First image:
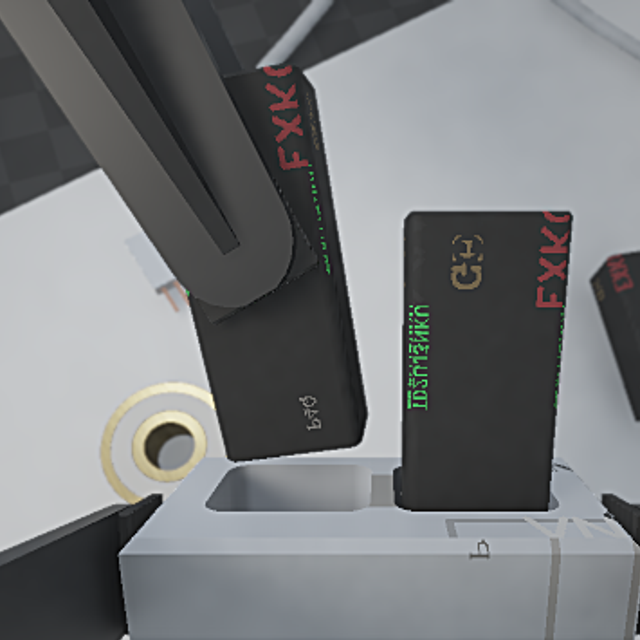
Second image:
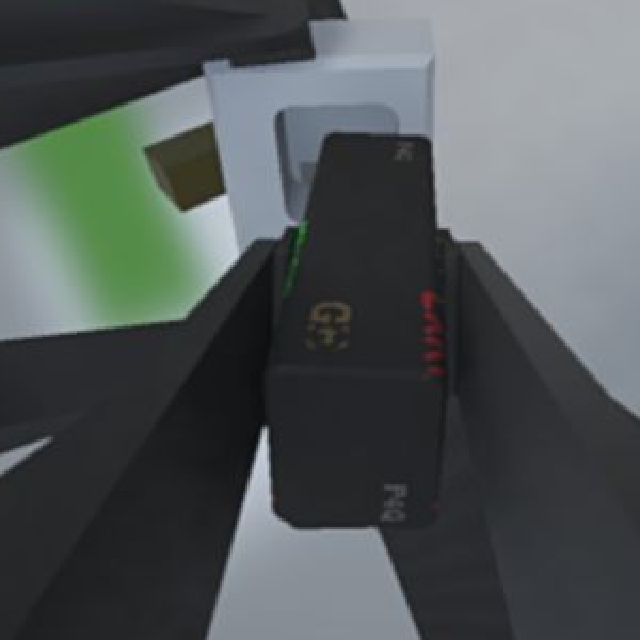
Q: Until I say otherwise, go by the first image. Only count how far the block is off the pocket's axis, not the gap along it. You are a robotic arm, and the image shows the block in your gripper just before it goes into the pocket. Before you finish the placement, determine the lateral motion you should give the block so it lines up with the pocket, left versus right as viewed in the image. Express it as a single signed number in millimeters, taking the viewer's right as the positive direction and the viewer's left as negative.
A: -2 mm

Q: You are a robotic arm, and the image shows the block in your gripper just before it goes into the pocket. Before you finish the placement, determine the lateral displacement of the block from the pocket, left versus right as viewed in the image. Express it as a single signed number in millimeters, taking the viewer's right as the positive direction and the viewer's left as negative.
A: +2 mm

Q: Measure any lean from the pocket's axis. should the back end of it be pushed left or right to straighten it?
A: right

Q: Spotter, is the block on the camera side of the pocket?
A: No

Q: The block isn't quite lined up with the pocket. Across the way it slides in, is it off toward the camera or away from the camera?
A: away

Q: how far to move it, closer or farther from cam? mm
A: closer, 7 mm
